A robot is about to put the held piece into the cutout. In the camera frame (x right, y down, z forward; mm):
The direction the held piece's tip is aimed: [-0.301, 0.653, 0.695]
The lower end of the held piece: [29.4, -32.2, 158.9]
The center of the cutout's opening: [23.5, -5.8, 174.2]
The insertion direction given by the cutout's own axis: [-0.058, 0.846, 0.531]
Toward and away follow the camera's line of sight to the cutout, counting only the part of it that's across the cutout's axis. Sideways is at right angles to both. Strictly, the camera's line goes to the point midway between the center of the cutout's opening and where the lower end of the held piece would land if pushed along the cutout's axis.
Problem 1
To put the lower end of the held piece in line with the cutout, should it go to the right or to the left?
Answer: Left
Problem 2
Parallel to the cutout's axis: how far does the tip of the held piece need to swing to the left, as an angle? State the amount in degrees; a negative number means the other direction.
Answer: -17
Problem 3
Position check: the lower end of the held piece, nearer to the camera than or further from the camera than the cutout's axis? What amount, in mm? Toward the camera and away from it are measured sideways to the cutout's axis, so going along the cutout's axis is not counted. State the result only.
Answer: Further, 2 mm
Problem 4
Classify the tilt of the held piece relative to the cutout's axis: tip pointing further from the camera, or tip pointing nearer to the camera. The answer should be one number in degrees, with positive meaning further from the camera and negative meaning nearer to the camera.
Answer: 11
